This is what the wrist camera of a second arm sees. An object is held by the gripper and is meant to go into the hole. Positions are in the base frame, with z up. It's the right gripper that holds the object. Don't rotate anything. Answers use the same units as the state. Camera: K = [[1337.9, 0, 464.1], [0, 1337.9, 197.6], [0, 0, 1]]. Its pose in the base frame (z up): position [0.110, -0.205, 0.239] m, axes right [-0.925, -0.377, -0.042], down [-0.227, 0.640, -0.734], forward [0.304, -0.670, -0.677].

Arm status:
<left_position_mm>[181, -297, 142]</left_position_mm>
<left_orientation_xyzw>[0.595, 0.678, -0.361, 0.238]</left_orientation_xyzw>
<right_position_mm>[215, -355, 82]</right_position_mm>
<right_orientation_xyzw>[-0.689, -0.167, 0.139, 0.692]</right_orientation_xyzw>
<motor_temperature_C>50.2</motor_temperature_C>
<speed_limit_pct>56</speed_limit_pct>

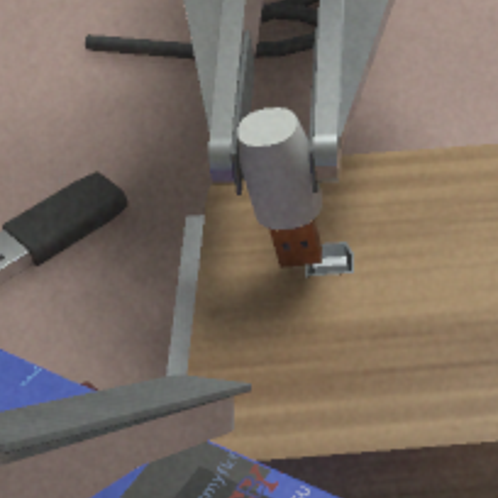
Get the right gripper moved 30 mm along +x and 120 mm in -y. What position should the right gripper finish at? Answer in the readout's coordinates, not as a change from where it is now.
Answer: [245, -475, 82]
